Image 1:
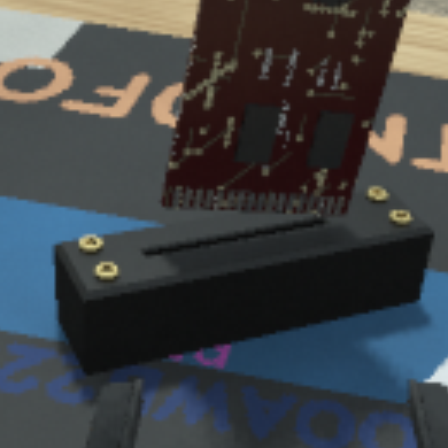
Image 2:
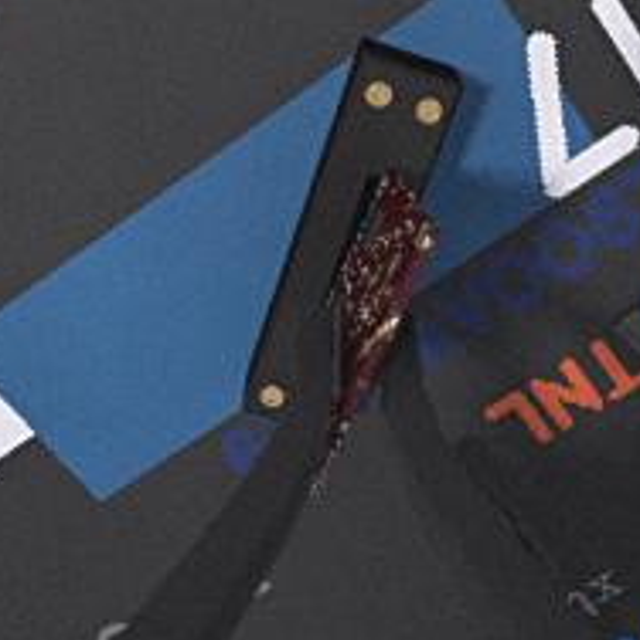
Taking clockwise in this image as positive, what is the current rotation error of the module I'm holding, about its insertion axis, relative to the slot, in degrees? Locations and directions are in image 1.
+6.0°

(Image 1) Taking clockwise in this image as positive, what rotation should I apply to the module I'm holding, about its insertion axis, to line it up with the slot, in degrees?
-6.0°

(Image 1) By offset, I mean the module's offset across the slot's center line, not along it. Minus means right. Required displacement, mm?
2.9 mm

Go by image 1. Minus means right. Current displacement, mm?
-2.9 mm

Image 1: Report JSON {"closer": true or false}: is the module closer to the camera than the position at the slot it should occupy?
{"closer": false}

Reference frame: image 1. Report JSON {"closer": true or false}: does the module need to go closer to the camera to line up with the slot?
{"closer": true}

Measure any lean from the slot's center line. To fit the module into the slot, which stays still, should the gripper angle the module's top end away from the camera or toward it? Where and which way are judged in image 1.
Angle the top end 5.8 degrees toward the camera.

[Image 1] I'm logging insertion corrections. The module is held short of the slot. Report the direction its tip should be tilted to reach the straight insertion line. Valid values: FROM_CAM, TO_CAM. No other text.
FROM_CAM

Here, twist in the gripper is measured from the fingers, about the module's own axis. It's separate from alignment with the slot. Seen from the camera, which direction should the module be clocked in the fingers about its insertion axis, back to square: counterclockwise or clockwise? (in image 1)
counterclockwise

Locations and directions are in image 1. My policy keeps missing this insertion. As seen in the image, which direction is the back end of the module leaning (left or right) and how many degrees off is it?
Right, 7.8 degrees

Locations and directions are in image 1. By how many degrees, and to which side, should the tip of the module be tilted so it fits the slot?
7.8° to the right

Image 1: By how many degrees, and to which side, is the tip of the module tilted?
7.8° to the left
